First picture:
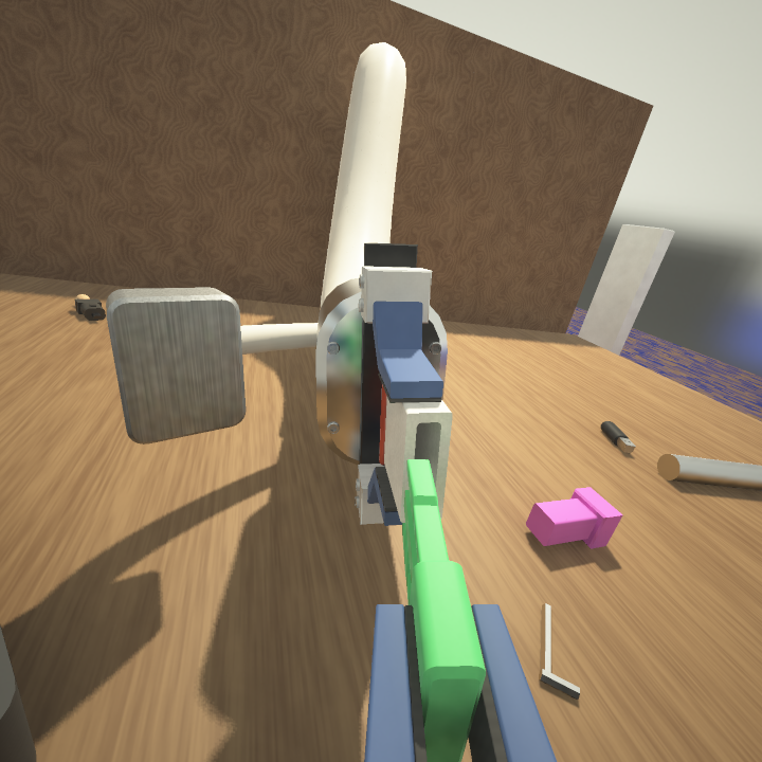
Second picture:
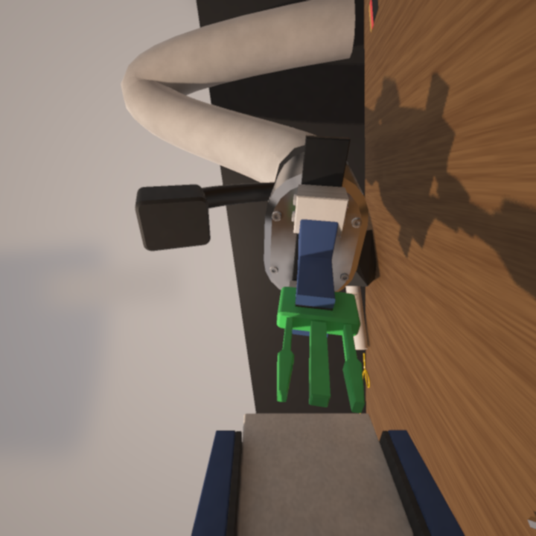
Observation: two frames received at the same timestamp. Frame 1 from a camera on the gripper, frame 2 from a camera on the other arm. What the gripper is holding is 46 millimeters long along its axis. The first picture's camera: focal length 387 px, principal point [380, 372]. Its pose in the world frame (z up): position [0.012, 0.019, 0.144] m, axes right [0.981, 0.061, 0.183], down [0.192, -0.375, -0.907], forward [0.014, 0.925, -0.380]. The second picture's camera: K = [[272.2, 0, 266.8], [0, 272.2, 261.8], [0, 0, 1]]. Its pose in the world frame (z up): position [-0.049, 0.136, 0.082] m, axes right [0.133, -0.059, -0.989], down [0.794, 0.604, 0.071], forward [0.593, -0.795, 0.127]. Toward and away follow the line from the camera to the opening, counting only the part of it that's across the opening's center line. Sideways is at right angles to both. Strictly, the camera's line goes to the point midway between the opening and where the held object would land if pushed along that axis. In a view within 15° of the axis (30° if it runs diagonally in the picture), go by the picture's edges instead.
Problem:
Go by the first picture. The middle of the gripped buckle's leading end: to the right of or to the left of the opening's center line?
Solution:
Left
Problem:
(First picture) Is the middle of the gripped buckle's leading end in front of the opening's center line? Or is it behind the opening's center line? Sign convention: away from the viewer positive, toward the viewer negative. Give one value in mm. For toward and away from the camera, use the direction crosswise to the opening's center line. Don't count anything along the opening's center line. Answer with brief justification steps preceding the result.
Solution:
The first picture: tip at [414, 496], opening at [425, 469]
The second picture: tip at [319, 401], opening at [305, 427]
Let g be the gap along the axis, d the offset away from the first picture's camera, and s the offset to the right in the first picture
s ≈ -5.1 mm
In the first picture it looks 4.9 mm out along the axis: 0.58 g + 0.81 d + 0.03 s = 4.9
In the second picture it looks 5.7 mm out along the axis: 0.85 g - 0.28 d - 0.45 s = 5.7
Solving: g = 4.9 mm, d = 2.7 mm
Answer: 2.7
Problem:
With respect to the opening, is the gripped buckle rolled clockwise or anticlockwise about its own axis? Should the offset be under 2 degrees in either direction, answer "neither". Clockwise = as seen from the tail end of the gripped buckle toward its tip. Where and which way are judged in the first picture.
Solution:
neither
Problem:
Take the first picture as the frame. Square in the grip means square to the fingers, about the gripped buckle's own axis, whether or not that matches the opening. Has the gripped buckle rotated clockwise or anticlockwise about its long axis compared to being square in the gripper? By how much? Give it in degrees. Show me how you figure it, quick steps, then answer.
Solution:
Across its tip, its midline runs from [404, 496] to [425, 496]
Square in the fingers, that would run from [404, 496] to [425, 496]
So it's rolled about 0°
Answer: 0 degrees
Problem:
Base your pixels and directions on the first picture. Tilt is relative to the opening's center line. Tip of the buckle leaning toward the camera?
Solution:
Yes
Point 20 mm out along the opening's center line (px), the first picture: [448, 521]
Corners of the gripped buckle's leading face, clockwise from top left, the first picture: [407, 459], [429, 459], [421, 529], [401, 529]
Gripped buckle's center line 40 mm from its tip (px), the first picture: [439, 681]
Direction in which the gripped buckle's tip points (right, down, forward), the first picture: [-0.02, -0.45, 0.89]
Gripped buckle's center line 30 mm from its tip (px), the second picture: [317, 324]
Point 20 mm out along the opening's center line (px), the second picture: [297, 368]
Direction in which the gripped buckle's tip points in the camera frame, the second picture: [-0.14, 0.53, -0.83]
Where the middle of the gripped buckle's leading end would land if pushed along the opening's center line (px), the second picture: [323, 418]
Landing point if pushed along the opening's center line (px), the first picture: [410, 484]
